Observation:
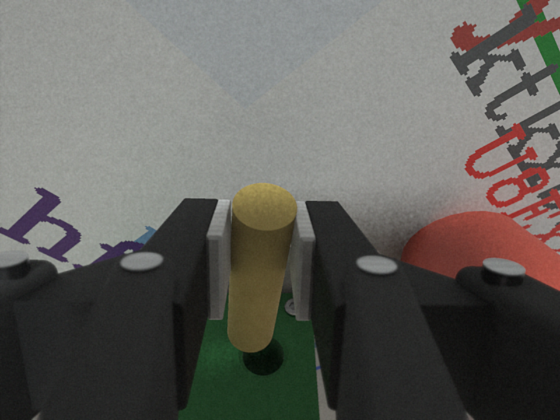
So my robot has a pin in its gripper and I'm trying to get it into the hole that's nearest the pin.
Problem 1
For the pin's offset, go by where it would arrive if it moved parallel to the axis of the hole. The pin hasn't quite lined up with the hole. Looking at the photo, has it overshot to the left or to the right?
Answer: It has overshot to the left.

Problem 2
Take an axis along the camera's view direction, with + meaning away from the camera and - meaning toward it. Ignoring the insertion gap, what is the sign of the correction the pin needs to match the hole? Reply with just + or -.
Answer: +

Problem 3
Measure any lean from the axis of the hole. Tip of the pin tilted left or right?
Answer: Left

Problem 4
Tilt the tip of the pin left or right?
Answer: Right

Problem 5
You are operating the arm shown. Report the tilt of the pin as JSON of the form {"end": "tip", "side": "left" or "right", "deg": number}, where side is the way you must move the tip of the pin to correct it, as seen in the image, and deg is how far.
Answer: {"end": "tip", "side": "right", "deg": 4}
